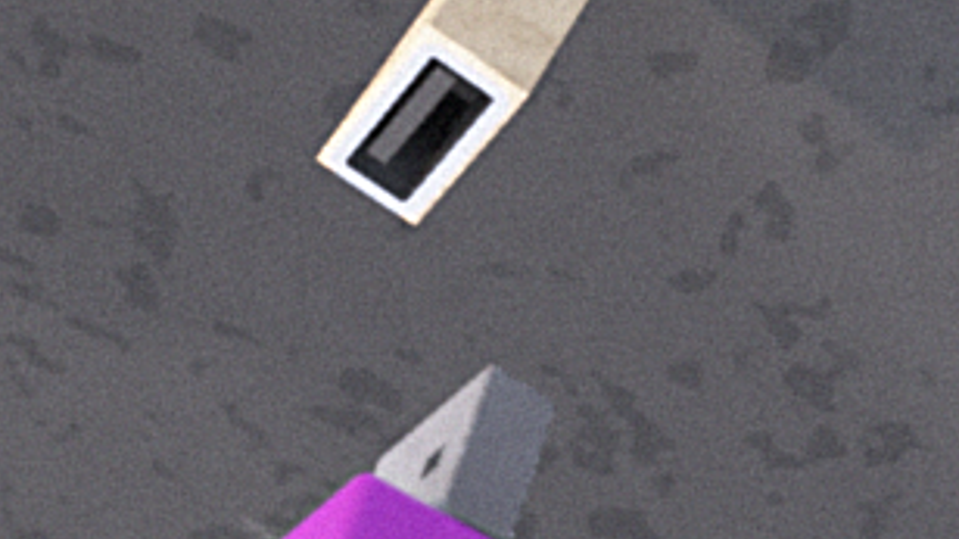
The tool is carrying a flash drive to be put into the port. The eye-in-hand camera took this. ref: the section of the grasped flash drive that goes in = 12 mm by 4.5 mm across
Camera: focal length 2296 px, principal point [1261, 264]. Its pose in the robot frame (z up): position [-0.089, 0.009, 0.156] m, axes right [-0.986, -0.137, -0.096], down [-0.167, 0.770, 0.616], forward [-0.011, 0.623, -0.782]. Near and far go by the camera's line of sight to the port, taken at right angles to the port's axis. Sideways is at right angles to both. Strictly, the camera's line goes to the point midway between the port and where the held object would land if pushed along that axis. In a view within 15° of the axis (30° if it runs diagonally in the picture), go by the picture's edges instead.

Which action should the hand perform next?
Tilt the flash drive's rear end 7° left, pivoting on its leading end. Roll it 4° counterclockwise, as seen from its rear end. Move the flash drive 11.6 mm left. Then slide it straight in.

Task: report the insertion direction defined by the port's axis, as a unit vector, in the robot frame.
[0.00, 0.00, -1.00]

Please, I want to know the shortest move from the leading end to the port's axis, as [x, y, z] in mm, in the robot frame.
[10.6, -4.8, 0.0]

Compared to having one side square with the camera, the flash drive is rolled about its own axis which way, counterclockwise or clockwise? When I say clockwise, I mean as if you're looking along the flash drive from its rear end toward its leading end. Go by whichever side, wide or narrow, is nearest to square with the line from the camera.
clockwise

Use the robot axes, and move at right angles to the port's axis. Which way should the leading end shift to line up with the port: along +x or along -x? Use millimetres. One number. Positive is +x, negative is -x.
10.6
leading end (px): [467, 430]
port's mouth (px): [418, 131]
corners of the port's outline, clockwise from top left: [432, 53], [497, 98], [405, 205], [341, 163]
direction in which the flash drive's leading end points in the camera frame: [0.01, -0.68, 0.74]
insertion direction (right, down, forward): [0.10, -0.62, 0.78]
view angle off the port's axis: 43°
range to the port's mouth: 15.8 cm

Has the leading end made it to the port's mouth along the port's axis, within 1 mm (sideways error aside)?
no
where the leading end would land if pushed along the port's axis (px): [583, 217]
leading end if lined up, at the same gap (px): [279, 339]
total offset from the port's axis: 11.6 mm
